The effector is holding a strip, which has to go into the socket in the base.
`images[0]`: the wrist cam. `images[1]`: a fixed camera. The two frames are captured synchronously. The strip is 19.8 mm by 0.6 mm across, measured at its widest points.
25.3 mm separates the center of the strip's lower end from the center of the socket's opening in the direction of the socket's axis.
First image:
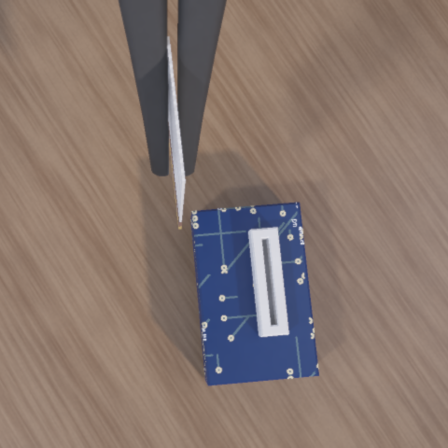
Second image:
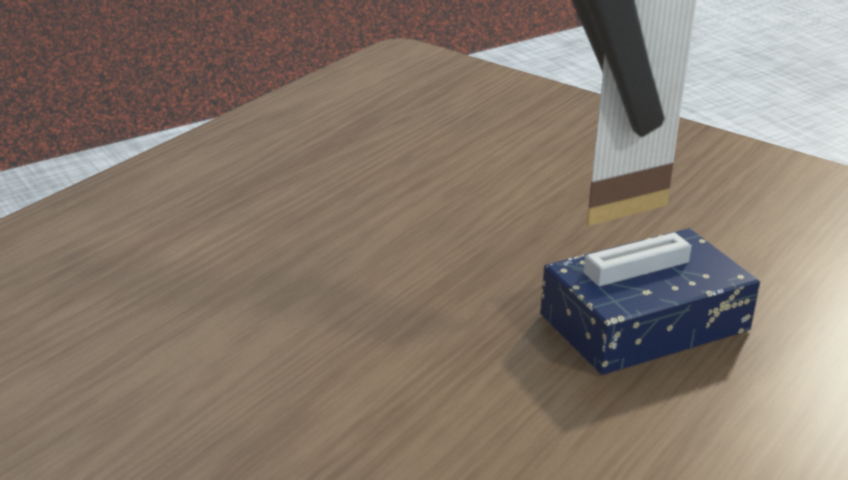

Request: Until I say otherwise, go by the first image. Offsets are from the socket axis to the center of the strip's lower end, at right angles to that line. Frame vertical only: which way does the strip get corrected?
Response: Toward the bottom
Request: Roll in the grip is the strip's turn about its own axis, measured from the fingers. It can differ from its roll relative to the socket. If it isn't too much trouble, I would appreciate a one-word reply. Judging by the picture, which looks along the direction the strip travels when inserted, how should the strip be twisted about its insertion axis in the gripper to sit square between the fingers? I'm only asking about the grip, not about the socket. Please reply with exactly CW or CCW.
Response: CW
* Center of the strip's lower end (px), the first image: (174, 181)
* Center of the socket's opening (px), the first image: (269, 281)
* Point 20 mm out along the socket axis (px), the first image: (283, 276)
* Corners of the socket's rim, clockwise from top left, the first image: (261, 238), (268, 237), (277, 324), (270, 325)
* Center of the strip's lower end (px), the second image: (627, 214)
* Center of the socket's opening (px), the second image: (638, 249)
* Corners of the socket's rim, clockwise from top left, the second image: (600, 257), (672, 238), (676, 241), (604, 260)
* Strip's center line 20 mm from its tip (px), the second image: (638, 126)
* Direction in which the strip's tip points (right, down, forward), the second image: [-0.02, 0.85, 0.52]
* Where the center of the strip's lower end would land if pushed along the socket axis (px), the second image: (614, 316)
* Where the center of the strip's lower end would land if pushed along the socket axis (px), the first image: (174, 202)
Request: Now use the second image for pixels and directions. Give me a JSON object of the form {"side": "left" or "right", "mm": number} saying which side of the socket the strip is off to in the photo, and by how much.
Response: {"side": "left", "mm": 3}
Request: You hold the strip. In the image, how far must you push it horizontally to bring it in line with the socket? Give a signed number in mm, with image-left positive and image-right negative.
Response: -3 mm
